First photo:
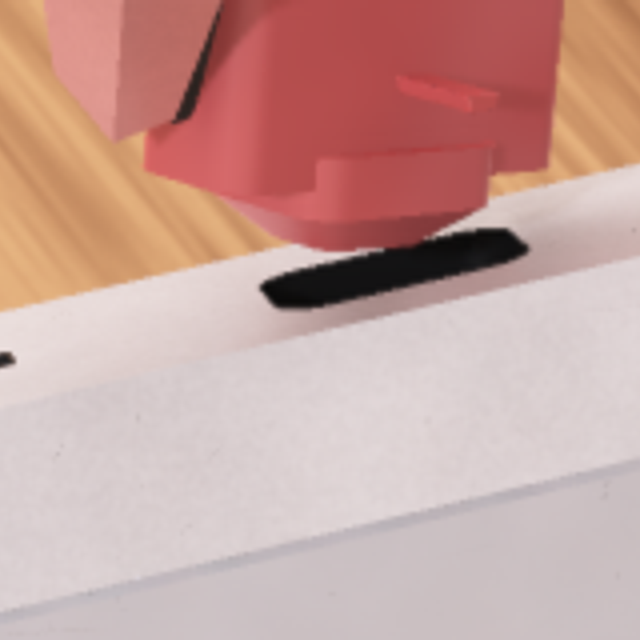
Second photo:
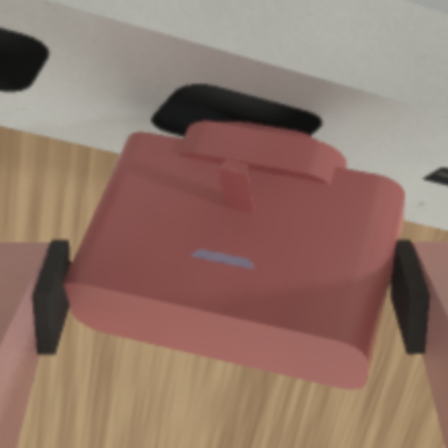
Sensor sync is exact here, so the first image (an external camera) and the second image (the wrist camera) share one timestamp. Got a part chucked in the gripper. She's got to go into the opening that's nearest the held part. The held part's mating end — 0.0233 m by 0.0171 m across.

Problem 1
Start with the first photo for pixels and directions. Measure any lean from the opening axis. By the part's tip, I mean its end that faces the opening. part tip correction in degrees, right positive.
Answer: 16
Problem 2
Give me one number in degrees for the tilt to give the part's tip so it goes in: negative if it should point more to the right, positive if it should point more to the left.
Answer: -16°
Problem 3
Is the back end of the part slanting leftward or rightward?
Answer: It slants rightward.
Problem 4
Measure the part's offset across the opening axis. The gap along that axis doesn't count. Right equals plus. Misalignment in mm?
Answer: -3.8 mm
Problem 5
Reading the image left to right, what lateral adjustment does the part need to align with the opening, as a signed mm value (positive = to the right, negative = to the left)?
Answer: +3.8 mm
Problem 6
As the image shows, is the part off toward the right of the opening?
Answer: No
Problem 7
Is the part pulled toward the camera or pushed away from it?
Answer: pulled
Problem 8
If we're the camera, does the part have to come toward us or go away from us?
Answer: away from us
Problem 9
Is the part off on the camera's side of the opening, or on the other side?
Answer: the camera's side
